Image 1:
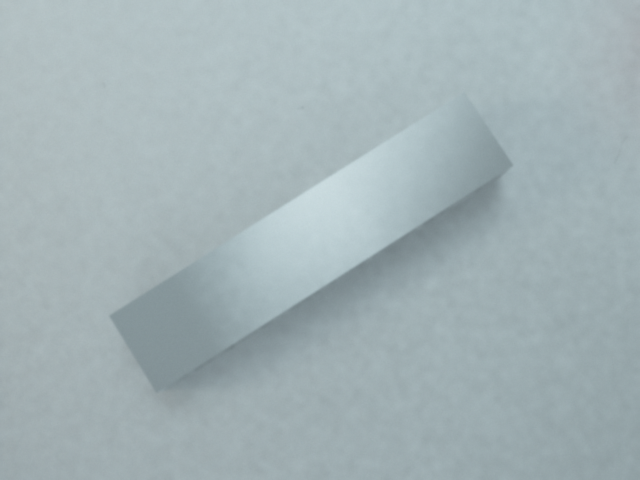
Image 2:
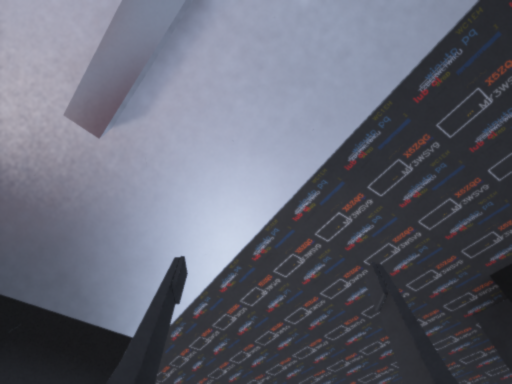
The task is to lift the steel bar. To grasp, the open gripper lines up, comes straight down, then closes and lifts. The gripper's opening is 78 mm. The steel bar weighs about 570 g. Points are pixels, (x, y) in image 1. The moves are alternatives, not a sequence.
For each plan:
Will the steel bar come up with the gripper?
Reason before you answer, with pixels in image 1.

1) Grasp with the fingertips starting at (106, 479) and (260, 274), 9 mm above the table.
Way in: a finger hits the steel bar at (246, 256).
Answer: No

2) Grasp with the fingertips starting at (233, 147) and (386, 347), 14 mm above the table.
Way in: clear.
The fingers overlap it by 7 mm from their tips.
Width at the pads: 27 mm
Once gripped, the pads press on it about 5° from head-on.
Weight: about 570 g
Center of mass: (313, 243), 2 mm horizontally from the middle of where it's gripped
The pads can hold that.
Answer: Yes

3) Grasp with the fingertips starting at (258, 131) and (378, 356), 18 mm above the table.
Way in: clear.
The fingers overlap it by 3 mm from their tips.
Width at the pads: 27 mm
Once gripped, the pads press on it head-on.
Weight: about 570 g
Center of mass: (313, 243), 1 mm horizontally from the middle of where it's gripped
The pads can hold that.
Answer: Yes

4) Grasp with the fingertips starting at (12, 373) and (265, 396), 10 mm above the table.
Way in: clear.
The fingers overlap it by 12 mm from their tips.
They meet a corner or a slope.
That's too steep for friction to hold.
Answer: No

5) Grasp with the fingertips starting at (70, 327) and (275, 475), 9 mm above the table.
Way in: clear.
The fingers overlap it by 13 mm from their tips.
They meet a corner or a slope.
That's too steep for friction to hold.
Answer: No

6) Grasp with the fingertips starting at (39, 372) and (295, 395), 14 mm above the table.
Way in: clear.
The fingers overlap it by 8 mm from their tips.
They meet a corner or a slope.
That's too steep for friction to hold.
Answer: No
